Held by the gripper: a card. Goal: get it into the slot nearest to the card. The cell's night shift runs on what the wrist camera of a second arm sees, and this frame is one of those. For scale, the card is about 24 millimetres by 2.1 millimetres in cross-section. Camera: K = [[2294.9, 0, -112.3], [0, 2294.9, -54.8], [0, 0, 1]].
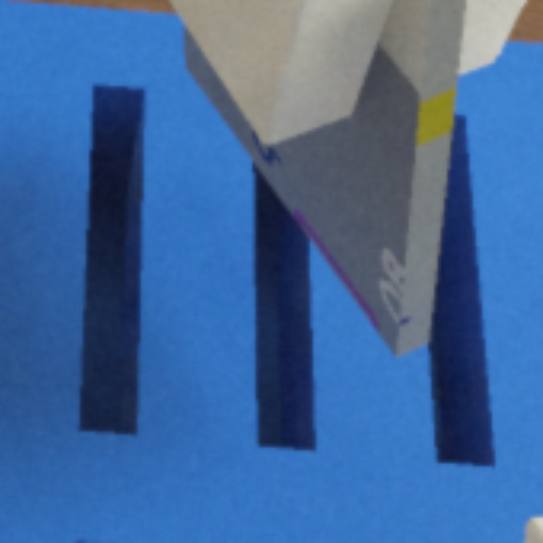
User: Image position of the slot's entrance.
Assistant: x=282, y=264
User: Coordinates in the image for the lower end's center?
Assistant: x=299, y=199
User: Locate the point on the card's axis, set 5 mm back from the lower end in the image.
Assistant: x=301, y=148
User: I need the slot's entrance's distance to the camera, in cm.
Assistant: 14.6 cm
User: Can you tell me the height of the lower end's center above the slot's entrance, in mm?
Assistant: 8.0 mm
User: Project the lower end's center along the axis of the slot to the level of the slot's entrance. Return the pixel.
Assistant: x=279, y=270
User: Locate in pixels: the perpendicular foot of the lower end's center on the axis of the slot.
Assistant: x=302, y=192
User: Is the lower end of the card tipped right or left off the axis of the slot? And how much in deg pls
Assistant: right, 8°
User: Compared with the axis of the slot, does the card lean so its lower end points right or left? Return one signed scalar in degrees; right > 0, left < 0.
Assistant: 8
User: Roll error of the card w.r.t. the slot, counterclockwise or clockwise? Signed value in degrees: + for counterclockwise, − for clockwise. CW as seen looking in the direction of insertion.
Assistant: 30
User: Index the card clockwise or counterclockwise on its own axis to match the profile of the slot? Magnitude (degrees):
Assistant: clockwise, 30°
